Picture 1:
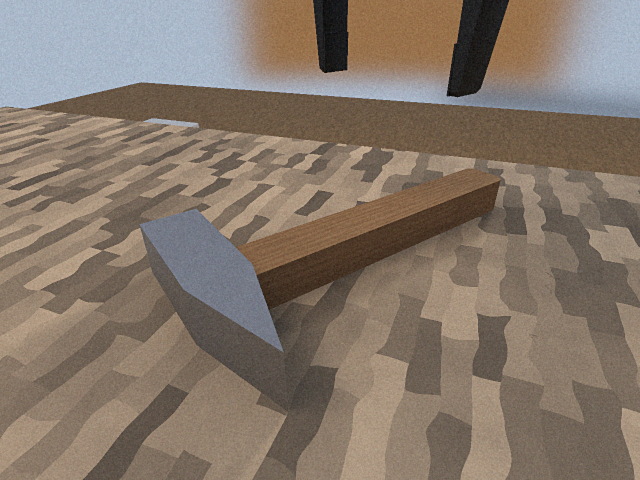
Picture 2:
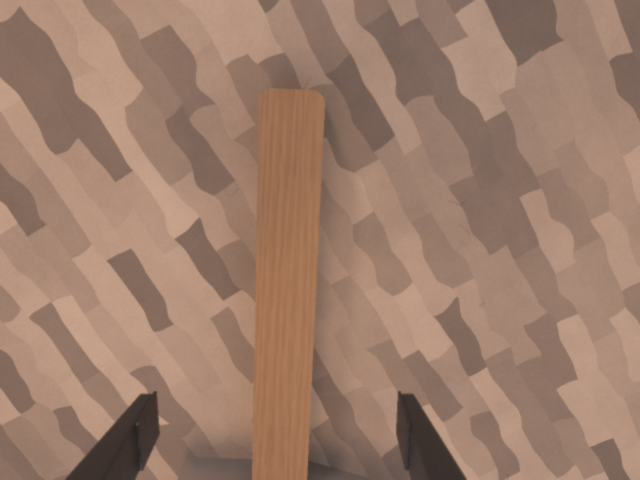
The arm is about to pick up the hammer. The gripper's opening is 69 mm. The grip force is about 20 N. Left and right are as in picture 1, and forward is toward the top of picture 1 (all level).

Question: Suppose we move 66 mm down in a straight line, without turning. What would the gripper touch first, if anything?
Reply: Nothing
